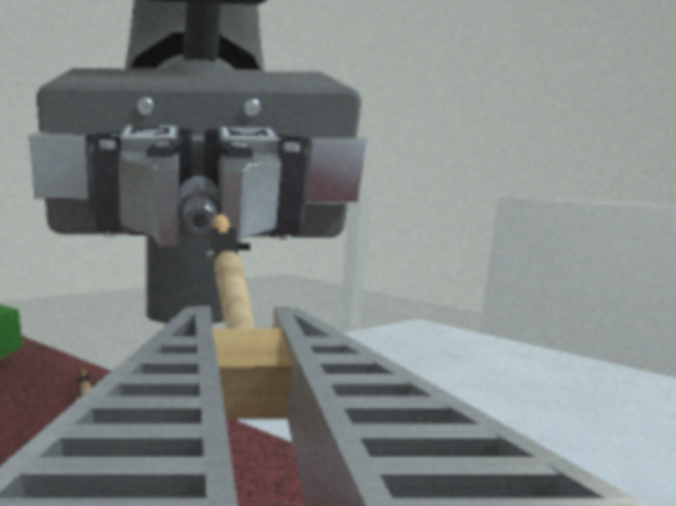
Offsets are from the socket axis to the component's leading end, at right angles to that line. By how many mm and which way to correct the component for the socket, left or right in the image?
5.0 mm left

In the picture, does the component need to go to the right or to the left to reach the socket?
It needs to go to the left.

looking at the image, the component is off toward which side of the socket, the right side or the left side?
the right side

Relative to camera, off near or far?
Near

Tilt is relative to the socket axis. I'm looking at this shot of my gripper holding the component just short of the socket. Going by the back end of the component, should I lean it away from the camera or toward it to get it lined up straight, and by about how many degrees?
Toward the camera, 4.4°
